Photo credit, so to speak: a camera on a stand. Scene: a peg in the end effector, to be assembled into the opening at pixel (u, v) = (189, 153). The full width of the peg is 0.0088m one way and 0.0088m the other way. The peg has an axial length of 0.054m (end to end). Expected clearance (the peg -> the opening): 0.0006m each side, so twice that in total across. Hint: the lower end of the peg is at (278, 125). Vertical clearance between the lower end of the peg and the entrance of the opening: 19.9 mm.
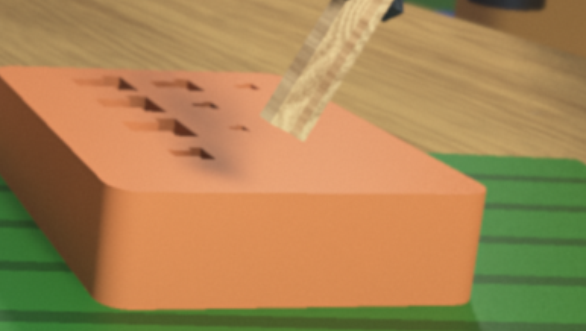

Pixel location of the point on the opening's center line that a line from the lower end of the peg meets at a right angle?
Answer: (198, 75)
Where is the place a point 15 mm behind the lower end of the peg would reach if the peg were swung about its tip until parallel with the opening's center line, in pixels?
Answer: (286, 57)
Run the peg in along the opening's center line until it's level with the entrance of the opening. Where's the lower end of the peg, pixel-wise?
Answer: (267, 214)
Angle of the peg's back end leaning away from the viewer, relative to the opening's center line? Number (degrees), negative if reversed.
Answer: +8
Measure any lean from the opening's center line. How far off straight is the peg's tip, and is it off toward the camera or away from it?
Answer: 8°, toward the camera
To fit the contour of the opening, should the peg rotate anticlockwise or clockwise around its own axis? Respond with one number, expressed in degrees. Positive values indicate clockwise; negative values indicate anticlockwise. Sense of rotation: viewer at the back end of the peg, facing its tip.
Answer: +15
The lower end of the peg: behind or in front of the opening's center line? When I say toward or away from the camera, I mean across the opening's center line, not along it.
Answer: in front
